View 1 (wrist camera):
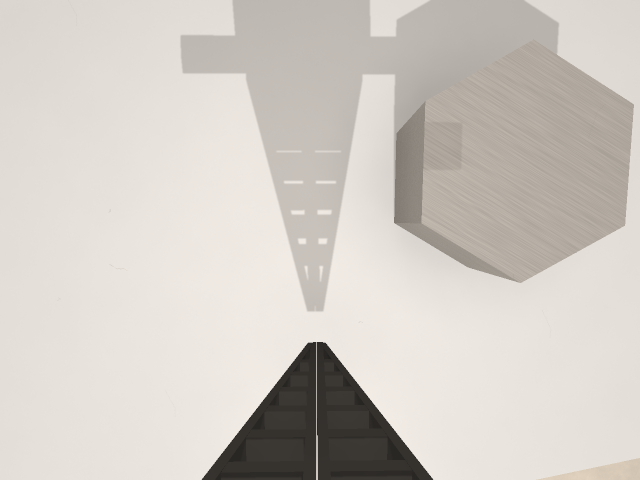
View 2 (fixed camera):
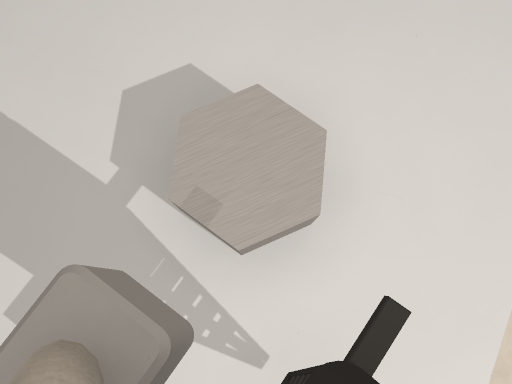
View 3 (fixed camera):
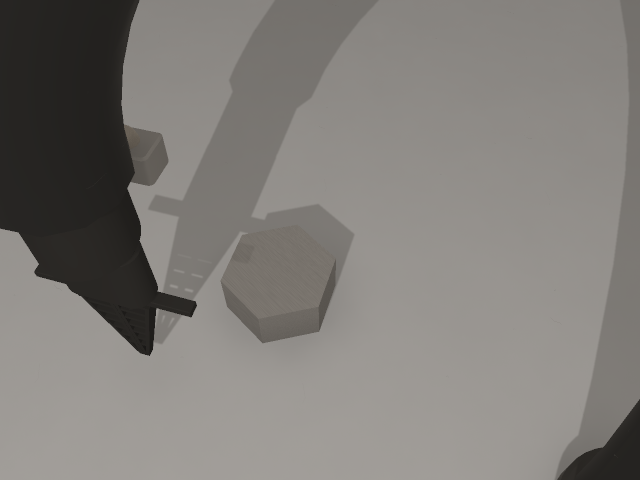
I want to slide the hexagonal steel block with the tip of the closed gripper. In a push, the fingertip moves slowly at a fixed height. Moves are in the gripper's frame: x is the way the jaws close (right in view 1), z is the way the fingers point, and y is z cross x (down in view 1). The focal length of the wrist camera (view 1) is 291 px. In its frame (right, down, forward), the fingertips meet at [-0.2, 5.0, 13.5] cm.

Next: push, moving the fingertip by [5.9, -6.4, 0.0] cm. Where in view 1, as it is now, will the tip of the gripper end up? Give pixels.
[446, 209]

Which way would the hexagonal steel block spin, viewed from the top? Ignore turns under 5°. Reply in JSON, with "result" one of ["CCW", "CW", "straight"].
{"result": "straight"}

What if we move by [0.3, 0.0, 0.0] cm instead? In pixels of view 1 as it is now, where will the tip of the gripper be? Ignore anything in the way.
[322, 349]

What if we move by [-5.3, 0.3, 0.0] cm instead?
[202, 355]

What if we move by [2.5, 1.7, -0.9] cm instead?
[373, 393]

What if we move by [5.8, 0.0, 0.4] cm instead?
[437, 343]
